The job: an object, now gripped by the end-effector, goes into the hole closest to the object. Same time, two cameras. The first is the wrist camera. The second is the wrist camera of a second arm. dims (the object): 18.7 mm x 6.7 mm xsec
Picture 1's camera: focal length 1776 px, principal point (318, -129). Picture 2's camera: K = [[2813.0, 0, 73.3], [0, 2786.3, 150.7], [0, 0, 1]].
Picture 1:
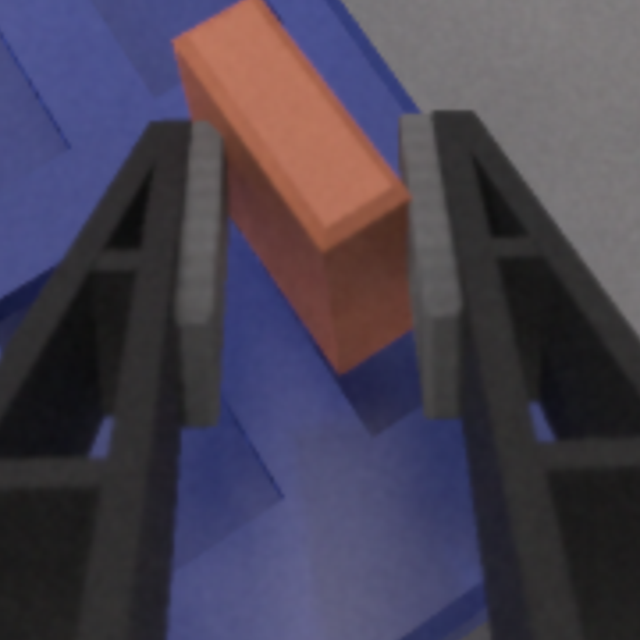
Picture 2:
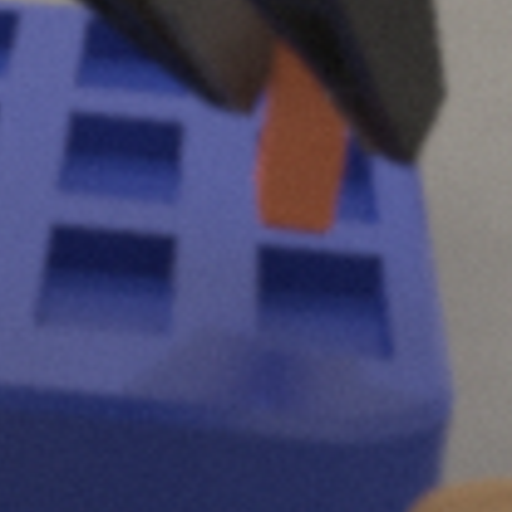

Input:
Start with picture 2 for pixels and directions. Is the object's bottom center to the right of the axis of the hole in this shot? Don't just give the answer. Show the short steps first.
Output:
Bottom at (290, 211), hole at (322, 299)
Gap along the axis ≈ 8.8 mm
Pushed straight in, it lands at (280, 295)
Its miss has a component of 41.9 px left
Scale that way ≈ 10.56 px/mm
Offset = 41.9 / 10.56 = 4.0 mm
=> No
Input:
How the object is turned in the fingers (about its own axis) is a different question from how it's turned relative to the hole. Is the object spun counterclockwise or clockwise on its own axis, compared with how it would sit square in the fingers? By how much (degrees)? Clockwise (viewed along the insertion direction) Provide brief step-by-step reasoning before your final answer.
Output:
Across its bottom, its midline runs from (264, 208) to (316, 215)
Square in the fingers, that would run from (268, 205) to (313, 217)
So it's rolled about 31° counterclockwise
=> 31° counterclockwise
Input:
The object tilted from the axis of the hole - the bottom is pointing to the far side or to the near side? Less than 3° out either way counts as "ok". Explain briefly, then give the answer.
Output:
If it were straight, the object would be seen about 68° from end-on
It's seen about 77° from end-on
Its tail end leans 77 - 68 = 9° to the far side, so its bottom points to the near side
=> Near side
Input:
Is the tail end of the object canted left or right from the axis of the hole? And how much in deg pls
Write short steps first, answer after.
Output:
Bottom at (290, 211)
10 mm back along its center line: (306, 108)
If it were straight, that would be at (302, 113)
The difference has a component of 3.0 px right
At about 10.8 px/mm, that's 3.0 / 10.8 = 0.3 mm
Its tail end leans asin(0.3 / 10) = 2° that way, so its bottom points left
=> 2° right
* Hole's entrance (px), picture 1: (352, 258)
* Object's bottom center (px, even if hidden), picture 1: (309, 254)
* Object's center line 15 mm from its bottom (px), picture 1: (294, 156)
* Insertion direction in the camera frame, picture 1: [0.01, 0.48, 0.88]
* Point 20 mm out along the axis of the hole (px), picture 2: (347, 104)
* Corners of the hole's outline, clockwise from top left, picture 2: (255, 242), (383, 254), (395, 361), (256, 347)
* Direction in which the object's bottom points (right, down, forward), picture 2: [-0.13, 0.97, 0.21]
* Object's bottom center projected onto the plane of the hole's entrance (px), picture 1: (310, 287)
